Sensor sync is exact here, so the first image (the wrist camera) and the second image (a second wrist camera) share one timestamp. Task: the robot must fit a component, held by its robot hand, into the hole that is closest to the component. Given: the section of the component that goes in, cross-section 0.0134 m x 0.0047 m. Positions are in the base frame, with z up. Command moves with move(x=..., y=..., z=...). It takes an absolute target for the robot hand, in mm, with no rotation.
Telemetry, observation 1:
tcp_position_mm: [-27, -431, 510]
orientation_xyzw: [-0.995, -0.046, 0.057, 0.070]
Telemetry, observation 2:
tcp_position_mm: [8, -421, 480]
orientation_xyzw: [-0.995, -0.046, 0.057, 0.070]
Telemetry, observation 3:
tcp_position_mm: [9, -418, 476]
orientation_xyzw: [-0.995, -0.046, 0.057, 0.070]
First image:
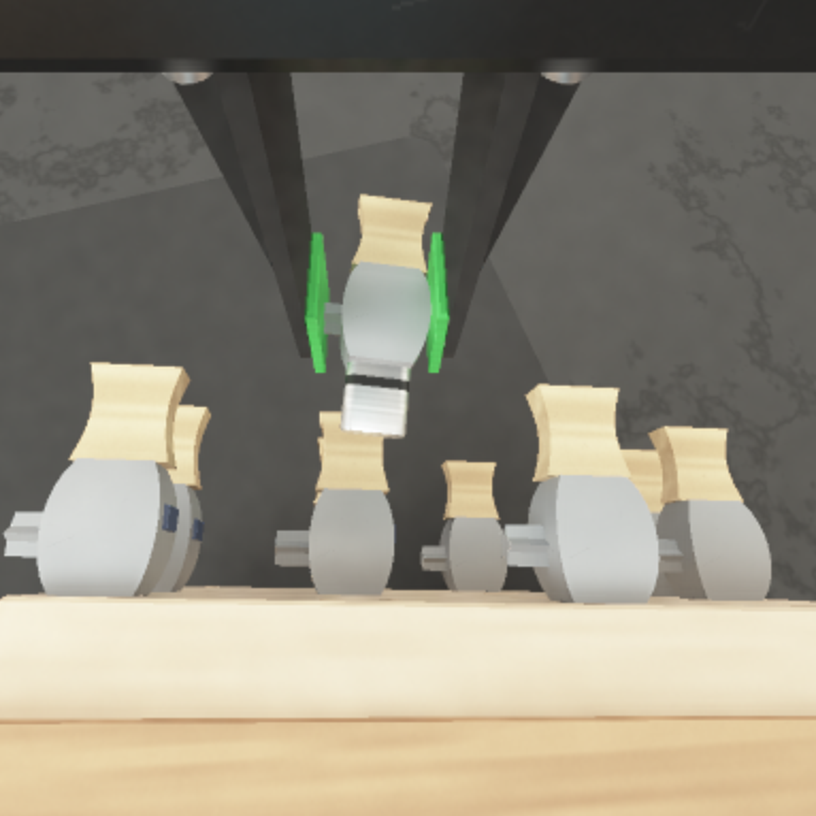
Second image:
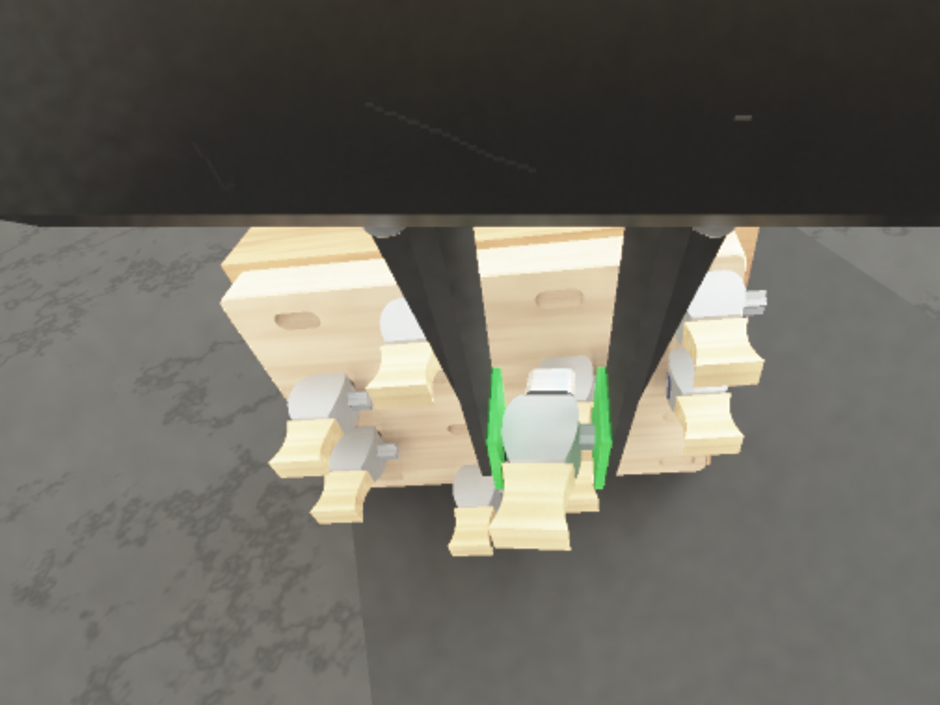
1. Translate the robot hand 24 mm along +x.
move(x=33, y=-418, z=476)
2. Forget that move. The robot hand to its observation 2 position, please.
move(x=8, y=-421, z=480)
